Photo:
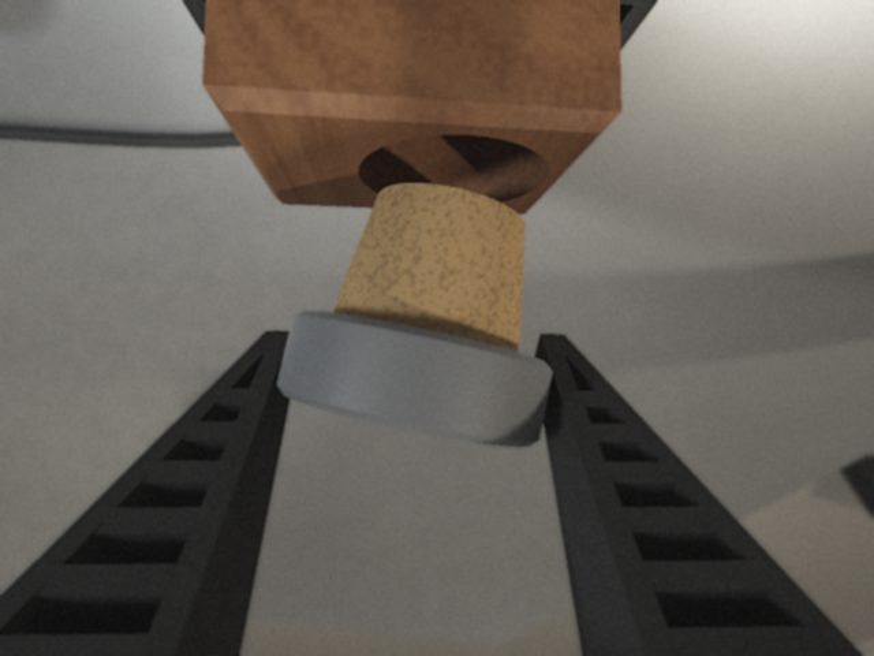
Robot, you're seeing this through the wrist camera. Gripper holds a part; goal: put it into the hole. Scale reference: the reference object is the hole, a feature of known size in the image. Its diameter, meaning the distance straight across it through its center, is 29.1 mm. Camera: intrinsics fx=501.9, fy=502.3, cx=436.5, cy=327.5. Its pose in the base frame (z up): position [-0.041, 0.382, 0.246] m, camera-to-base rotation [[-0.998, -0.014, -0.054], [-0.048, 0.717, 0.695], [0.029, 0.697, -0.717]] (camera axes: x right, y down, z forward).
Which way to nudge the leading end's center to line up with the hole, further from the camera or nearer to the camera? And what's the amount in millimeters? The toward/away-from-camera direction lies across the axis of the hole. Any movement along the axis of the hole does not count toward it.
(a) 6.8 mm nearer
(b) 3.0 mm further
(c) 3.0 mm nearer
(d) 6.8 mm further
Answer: c
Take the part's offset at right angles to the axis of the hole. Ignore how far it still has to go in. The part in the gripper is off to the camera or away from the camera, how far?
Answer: Away from the camera, 3.0 mm.
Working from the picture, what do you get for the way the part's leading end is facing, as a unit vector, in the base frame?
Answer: [-0.20, -0.64, -0.74]
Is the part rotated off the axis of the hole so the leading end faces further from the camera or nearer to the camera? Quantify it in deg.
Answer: 2 degrees further
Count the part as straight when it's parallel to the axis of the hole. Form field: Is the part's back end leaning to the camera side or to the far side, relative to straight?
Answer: The back end leans 2° to the camera side.
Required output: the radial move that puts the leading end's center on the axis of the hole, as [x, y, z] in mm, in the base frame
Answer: [0.0, -2.2, 2.0]
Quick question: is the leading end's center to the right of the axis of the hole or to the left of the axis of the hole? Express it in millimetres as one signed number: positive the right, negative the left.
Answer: -0.3
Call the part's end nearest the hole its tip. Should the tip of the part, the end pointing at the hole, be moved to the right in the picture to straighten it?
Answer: No
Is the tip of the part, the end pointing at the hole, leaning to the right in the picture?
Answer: Yes
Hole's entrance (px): [452, 177]
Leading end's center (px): [451, 215]
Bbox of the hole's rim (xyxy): [358, 134, 548, 207]
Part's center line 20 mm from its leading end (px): [424, 337]
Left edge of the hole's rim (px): [359, 177]
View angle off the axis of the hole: 69 degrees
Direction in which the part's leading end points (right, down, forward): [0.21, -0.97, 0.10]
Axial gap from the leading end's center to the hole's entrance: 5.0 mm
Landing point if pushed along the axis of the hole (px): [451, 184]
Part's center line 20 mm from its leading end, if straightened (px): [450, 340]
